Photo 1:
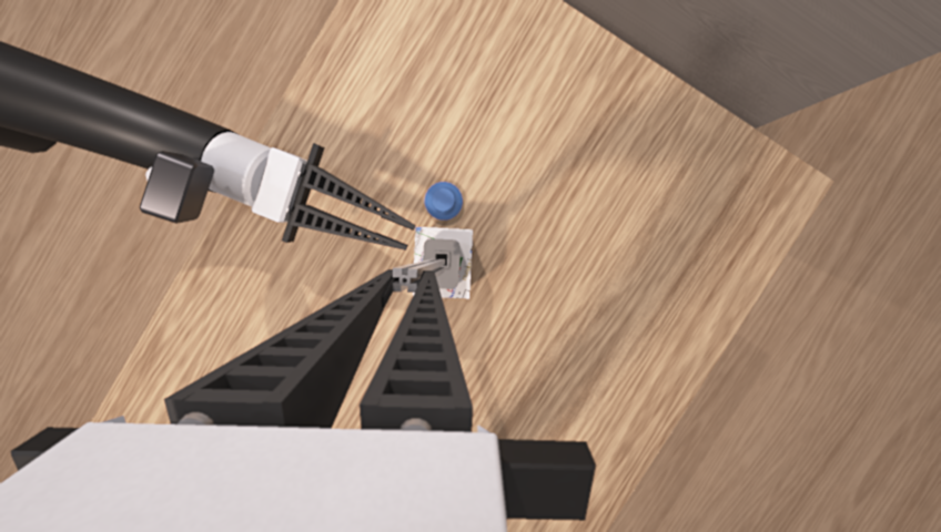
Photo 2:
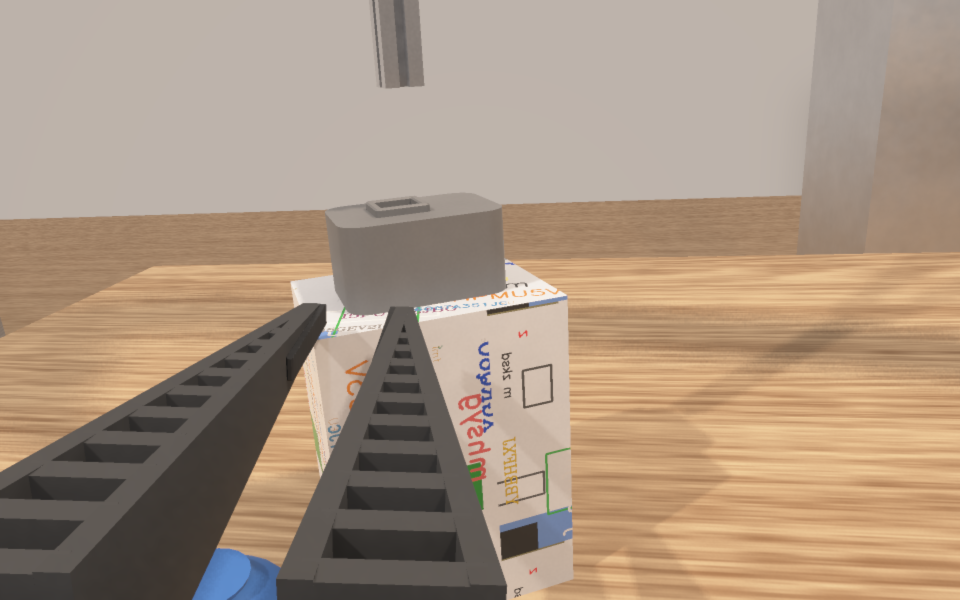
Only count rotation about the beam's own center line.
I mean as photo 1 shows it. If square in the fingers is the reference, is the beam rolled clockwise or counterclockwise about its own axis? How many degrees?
0°
